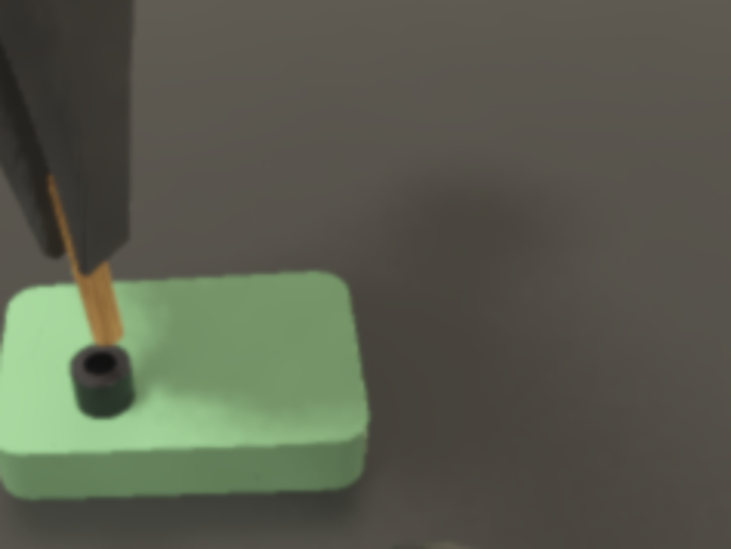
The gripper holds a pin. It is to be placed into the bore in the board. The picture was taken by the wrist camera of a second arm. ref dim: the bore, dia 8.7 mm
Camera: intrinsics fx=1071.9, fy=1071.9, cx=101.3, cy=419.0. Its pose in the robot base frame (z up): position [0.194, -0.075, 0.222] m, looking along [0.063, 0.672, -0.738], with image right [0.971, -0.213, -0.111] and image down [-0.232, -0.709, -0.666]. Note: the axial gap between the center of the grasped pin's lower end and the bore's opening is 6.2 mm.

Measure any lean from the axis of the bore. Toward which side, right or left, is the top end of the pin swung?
left
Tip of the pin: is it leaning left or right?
Right.
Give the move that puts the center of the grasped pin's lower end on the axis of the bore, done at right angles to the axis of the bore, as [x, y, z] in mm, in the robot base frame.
[-3.4, -2.5, 0.0]
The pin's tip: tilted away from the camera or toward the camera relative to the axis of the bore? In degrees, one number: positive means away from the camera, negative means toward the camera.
+3
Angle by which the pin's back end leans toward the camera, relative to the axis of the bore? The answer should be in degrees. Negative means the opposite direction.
+3
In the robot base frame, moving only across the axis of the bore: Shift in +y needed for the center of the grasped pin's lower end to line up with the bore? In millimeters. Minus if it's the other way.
-2.5
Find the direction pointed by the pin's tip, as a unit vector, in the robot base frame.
[0.08, 0.05, -1.00]
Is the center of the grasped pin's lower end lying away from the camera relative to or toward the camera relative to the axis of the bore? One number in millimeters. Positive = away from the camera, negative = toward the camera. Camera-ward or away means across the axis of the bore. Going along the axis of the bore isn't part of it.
+2.9
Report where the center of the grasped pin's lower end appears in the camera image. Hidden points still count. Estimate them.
[108, 335]
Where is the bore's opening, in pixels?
[99, 363]
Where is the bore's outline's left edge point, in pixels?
[82, 365]
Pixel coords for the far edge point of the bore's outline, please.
[98, 351]
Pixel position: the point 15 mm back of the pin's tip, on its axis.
[97, 293]
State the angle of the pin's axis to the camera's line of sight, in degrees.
44
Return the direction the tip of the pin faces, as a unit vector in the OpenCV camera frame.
[0.18, 0.61, 0.77]
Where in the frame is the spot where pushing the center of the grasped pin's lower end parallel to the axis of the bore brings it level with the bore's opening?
[110, 353]
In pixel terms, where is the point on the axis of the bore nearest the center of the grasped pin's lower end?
[97, 345]
